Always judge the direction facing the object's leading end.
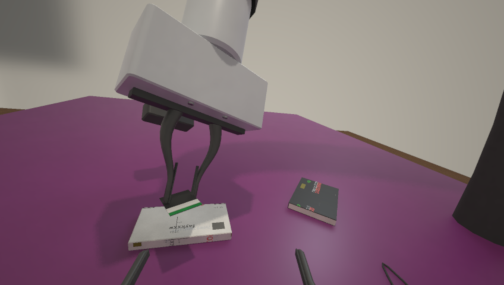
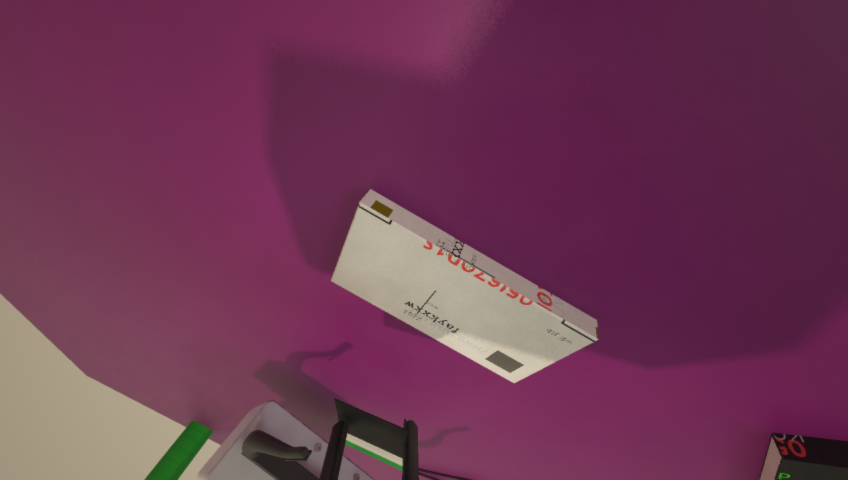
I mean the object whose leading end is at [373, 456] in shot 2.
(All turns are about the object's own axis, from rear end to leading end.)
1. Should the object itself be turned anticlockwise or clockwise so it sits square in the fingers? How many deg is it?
Clockwise, 22 deg
